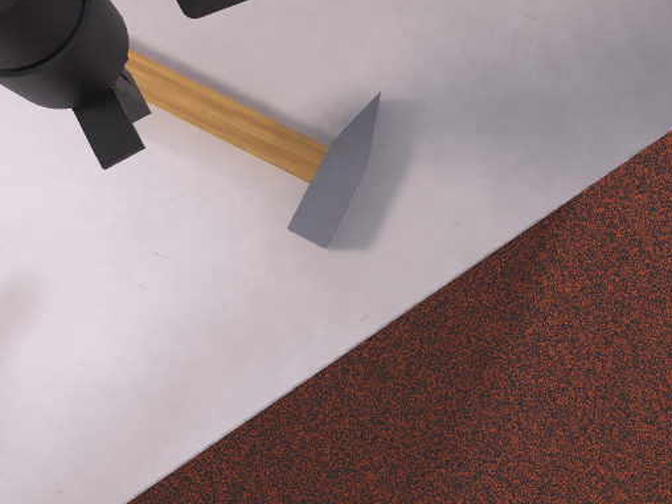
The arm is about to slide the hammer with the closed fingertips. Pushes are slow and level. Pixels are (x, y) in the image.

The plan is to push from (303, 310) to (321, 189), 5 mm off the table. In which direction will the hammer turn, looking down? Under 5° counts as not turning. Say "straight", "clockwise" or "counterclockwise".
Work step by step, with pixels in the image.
In the image, it goes mostly up.
The center of mass is at (321, 172).
The push's line passes through the center of mass.
Pushing up, through the center of mass, slides it with almost no turn.
Answer: straight
